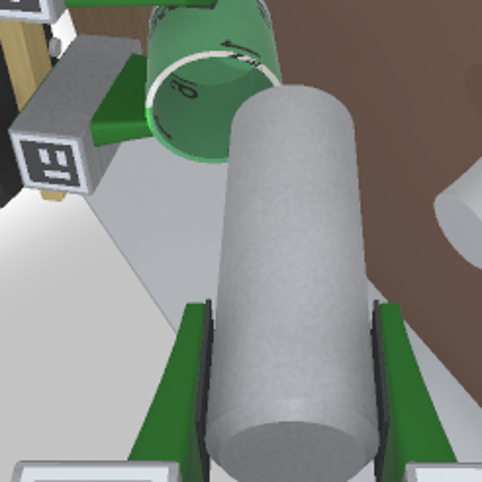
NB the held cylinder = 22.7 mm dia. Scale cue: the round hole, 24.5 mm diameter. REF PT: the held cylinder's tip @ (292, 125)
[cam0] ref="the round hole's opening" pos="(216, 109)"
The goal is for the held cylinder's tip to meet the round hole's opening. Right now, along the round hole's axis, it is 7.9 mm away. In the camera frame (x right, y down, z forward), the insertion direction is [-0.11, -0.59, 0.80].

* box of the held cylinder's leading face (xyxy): [242, 86, 342, 161]
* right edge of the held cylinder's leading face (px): (343, 123)
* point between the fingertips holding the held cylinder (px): (292, 335)
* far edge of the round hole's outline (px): (224, 158)
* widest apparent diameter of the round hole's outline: 127 px
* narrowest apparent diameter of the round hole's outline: 101 px
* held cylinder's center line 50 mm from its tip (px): (292, 363)
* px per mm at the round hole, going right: 5.2
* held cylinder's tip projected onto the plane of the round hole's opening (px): (287, 100)
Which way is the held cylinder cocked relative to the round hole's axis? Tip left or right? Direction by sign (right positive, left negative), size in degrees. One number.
7.0
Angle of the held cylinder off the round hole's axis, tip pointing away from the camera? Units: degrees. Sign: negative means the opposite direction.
-3.5
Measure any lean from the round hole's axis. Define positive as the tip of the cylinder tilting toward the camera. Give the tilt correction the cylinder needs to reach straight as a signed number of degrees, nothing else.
-3.5
